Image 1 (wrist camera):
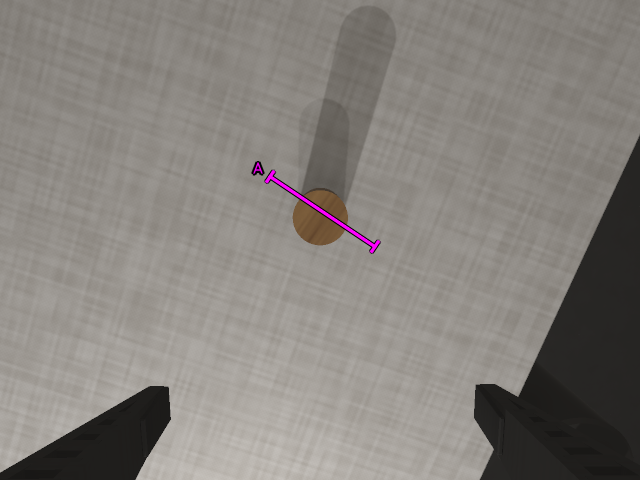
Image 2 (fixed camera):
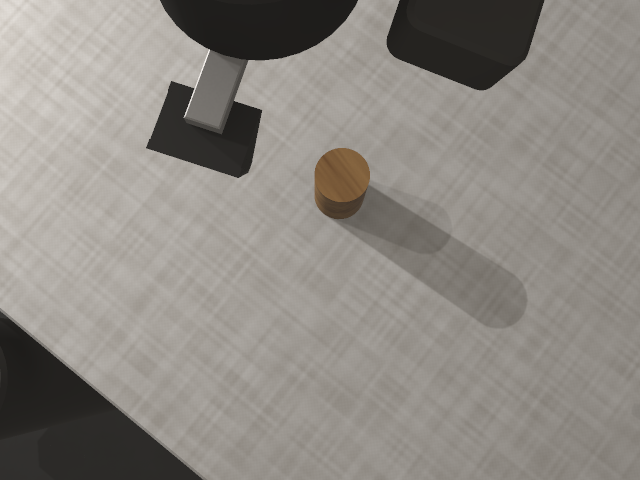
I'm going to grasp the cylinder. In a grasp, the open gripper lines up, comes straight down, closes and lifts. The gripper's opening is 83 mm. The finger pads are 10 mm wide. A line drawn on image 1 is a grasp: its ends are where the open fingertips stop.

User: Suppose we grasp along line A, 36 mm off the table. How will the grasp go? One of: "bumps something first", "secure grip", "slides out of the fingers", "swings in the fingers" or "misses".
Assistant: secure grip
